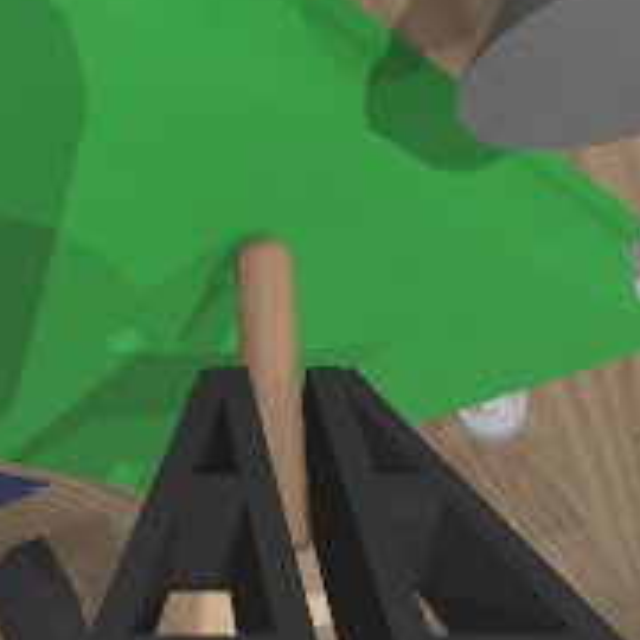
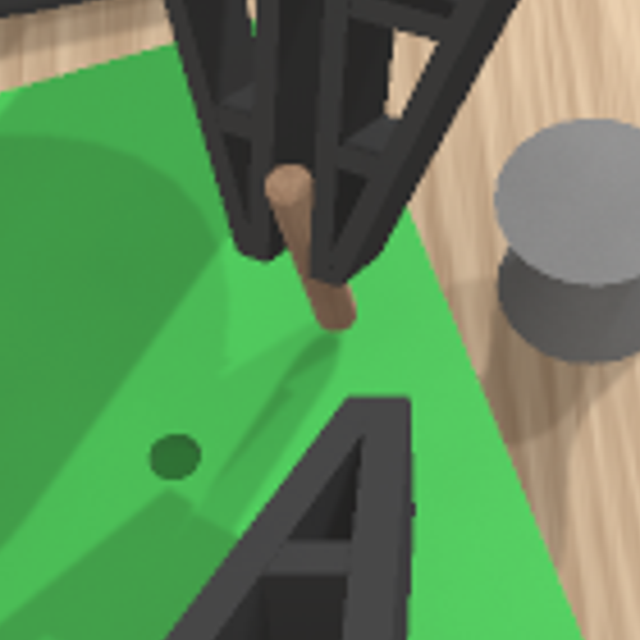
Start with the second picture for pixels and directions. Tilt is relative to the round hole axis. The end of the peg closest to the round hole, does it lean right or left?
It leans right.
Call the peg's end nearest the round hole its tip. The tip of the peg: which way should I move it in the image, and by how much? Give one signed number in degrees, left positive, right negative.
5°
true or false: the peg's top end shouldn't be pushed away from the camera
true
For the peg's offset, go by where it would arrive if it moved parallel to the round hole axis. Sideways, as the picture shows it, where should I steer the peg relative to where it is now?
Further left
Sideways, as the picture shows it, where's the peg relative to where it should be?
Too far right
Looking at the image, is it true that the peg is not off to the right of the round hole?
No
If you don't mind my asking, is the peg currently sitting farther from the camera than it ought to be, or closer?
farther
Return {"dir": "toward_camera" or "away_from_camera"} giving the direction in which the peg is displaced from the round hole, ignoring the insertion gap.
{"dir": "away_from_camera"}
